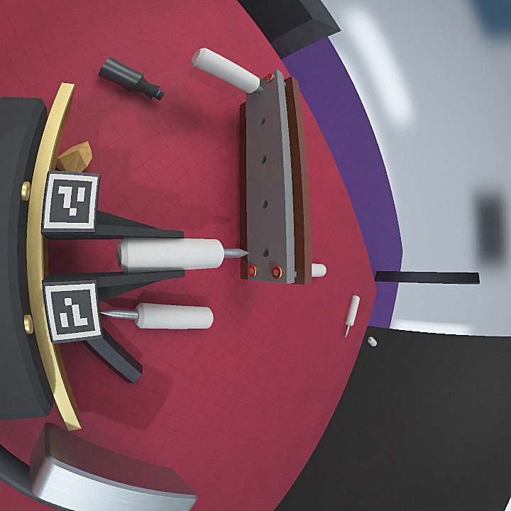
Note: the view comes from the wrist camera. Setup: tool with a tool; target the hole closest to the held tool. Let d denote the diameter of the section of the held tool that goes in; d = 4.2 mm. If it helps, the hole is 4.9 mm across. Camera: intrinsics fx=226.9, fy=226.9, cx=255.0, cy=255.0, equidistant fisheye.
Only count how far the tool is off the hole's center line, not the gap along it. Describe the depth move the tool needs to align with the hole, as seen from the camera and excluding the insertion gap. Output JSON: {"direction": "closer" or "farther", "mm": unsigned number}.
{"direction": "closer", "mm": 1.6}
